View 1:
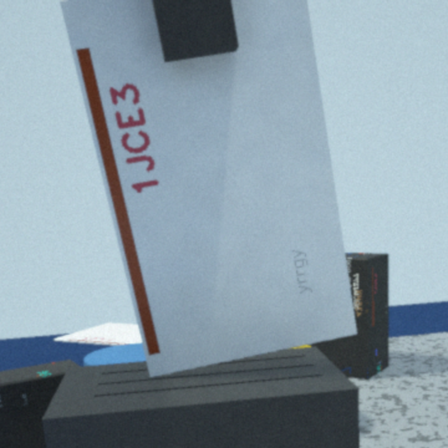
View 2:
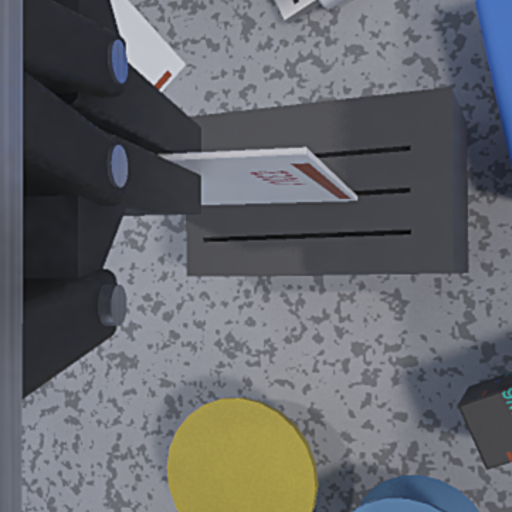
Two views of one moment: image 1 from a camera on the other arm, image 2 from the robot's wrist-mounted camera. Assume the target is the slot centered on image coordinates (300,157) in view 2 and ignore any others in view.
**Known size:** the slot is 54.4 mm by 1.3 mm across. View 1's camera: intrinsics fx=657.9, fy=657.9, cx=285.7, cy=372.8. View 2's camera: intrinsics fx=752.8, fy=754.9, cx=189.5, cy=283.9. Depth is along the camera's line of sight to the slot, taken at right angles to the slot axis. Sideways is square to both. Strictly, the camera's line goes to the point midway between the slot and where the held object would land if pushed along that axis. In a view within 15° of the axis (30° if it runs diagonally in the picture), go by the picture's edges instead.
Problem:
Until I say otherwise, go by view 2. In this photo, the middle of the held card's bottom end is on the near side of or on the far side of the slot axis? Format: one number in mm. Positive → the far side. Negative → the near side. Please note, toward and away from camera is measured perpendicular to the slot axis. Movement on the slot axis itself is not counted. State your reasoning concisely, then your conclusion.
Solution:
View 2: tip at (250, 201), slot at (300, 157)
View 1: tip at (255, 355), slot at (212, 385)
Let g be the gap along the axis, d the offset away from view 2's camera, and s the offset downward in view 2
s ≈ 14.9 mm
In view 2 it looks 6.0 mm out along the axis: 0.32 g + 0.94 d - 0.11 s = 6.0
In view 1 it looks 6.8 mm out along the axis: 0.96 g - 0.1 d + 0.26 s = 6.8
Solving: g = 3.8 mm, d = 6.8 mm
Answer: 6.8
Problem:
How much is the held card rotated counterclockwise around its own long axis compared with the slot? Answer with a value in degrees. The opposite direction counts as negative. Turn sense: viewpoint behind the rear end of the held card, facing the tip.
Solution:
-1
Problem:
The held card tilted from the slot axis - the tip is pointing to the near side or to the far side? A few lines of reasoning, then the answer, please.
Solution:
If it were straight, the held card would be seen about 21° from end-on
It's seen about 13° from end-on
Its rear end leans 21 - 13 = 8° to the near side, so its tip points to the far side
Answer: Far side
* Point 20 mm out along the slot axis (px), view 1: (205, 302)
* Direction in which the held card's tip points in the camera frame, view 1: [0.17, 0.95, 0.27]
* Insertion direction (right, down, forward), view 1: [0.04, 0.96, 0.27]
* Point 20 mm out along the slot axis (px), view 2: (275, 144)
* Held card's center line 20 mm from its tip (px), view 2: (231, 195)
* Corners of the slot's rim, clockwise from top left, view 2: (205, 162), (405, 145), (406, 151), (205, 167)
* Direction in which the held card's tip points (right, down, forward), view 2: [0.30, -0.03, 0.95]
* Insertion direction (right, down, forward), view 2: [0.42, -0.01, 0.91]
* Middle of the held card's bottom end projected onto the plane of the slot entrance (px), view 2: (255, 203)
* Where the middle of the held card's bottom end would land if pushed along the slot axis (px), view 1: (256, 369)
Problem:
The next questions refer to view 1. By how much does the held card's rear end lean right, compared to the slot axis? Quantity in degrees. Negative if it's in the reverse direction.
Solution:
-8
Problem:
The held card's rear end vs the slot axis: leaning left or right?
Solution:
Left
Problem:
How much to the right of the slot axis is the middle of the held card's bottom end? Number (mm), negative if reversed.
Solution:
11.1
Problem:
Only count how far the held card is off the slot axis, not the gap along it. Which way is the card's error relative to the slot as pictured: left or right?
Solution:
Right
